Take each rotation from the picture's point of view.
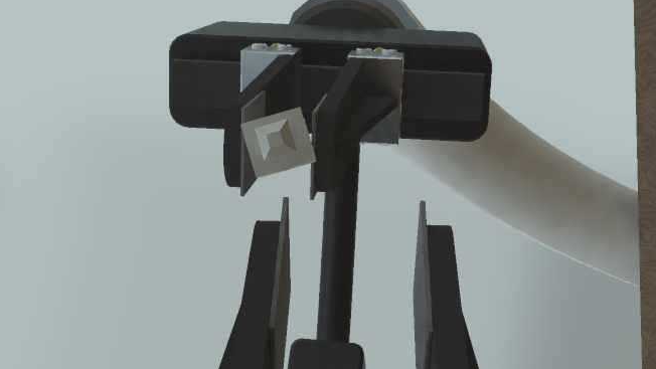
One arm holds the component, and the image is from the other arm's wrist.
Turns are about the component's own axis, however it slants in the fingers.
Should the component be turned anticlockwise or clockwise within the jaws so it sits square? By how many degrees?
clockwise, 19.3 degrees
